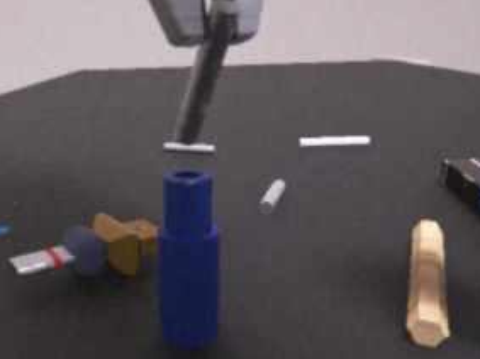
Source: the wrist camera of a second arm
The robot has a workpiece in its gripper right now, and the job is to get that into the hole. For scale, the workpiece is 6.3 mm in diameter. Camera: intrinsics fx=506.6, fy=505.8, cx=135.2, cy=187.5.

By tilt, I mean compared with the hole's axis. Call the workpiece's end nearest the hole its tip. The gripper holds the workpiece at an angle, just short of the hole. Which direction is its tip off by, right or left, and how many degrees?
Left, 13.8 degrees

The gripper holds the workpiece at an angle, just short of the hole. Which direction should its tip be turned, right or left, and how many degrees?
Right, 13.8 degrees

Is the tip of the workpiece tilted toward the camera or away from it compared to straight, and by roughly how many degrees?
Away from the camera, 28.8°

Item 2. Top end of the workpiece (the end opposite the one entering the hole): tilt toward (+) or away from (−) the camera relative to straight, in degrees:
28.8°

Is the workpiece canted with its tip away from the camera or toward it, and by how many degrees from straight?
Tip away from the camera, 28.8°
